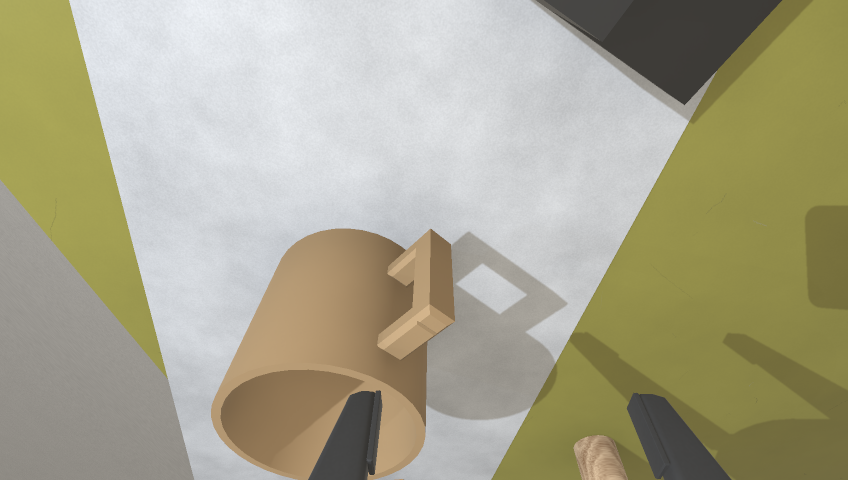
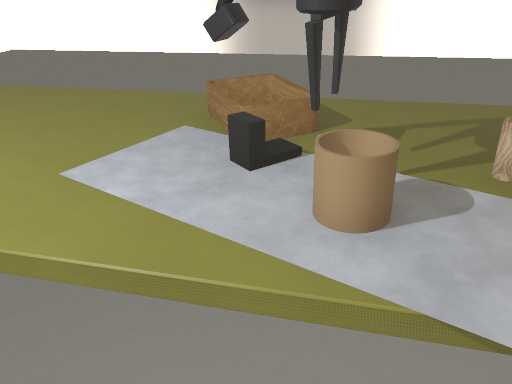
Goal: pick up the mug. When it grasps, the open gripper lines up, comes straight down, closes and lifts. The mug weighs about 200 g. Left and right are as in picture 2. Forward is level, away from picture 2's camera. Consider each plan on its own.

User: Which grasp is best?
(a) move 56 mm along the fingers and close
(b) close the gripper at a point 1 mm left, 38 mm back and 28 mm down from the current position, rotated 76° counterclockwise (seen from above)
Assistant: (b)

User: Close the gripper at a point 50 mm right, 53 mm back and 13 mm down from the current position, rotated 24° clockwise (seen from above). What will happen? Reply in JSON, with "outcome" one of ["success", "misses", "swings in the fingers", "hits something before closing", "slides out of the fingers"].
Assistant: {"outcome": "misses"}

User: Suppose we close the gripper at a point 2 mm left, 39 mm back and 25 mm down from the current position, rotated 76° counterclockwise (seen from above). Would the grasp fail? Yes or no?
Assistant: No
